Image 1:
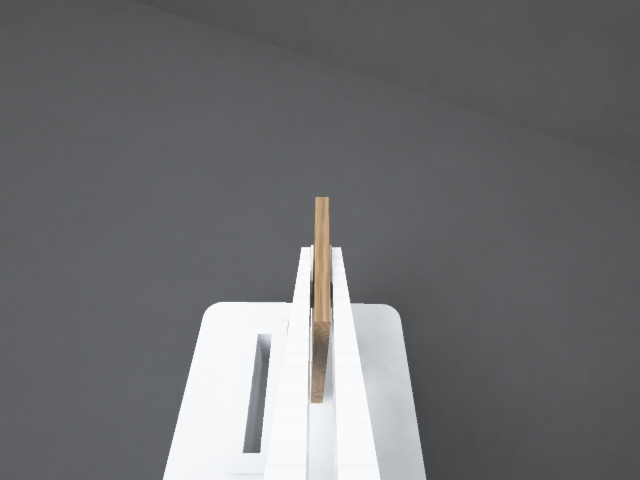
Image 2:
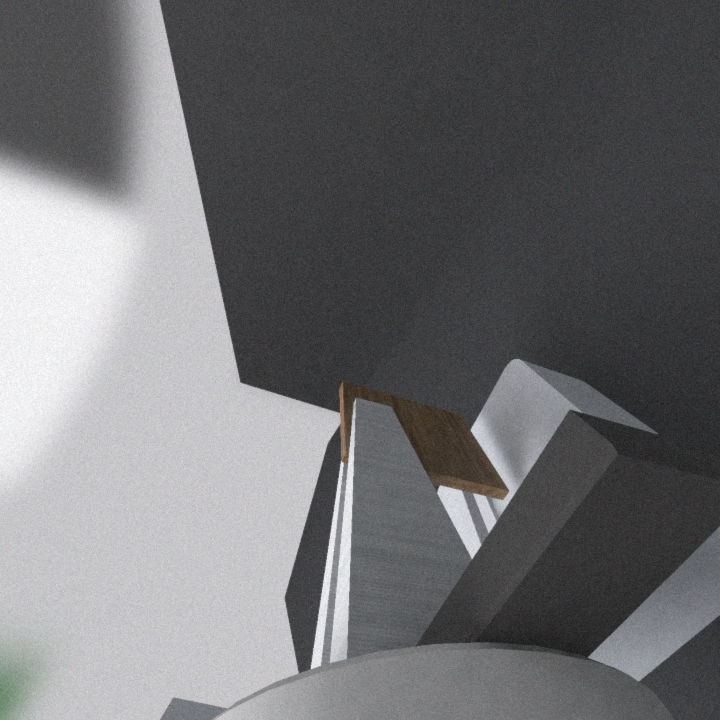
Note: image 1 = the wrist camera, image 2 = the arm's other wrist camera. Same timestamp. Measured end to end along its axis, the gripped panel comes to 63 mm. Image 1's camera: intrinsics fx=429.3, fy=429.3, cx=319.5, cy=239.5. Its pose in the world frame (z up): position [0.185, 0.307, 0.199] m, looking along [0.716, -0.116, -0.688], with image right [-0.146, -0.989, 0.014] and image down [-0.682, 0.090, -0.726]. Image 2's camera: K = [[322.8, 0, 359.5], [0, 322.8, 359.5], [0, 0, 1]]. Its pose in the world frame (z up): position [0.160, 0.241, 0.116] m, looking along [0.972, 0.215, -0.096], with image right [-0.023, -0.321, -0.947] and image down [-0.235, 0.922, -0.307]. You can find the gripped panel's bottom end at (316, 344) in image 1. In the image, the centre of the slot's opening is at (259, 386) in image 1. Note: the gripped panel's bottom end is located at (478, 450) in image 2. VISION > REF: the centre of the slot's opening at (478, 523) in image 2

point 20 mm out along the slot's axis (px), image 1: (254, 360)
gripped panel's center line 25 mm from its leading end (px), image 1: (318, 314)
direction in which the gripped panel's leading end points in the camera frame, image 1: [-0.03, 0.65, 0.76]
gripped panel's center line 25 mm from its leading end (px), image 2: (427, 437)
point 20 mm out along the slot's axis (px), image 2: (434, 510)
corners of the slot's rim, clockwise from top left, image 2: (465, 474), (507, 580), (498, 592), (459, 483)
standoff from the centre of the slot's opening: 6.0 mm
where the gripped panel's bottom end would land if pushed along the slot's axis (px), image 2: (491, 454)
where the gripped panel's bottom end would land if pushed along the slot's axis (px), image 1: (316, 352)
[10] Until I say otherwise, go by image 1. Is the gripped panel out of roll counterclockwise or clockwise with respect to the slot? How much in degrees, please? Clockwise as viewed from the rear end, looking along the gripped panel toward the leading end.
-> 0°
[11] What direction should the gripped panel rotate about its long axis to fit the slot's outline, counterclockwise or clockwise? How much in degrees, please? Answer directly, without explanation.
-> 0°
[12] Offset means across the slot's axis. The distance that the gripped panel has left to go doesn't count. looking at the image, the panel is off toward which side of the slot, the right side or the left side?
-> the right side
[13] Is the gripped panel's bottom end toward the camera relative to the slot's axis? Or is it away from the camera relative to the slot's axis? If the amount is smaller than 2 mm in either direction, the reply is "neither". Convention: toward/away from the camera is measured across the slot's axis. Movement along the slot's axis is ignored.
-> away
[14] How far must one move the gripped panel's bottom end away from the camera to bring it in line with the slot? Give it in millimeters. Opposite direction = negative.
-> -13.3
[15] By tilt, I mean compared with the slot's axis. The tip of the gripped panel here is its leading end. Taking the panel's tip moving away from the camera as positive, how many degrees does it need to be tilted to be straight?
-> -6°
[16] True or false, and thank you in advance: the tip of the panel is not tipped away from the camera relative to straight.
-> False
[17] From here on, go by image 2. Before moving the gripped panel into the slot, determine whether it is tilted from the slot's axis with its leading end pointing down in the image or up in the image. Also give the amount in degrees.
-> up, 2°
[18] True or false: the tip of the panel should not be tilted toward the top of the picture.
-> True
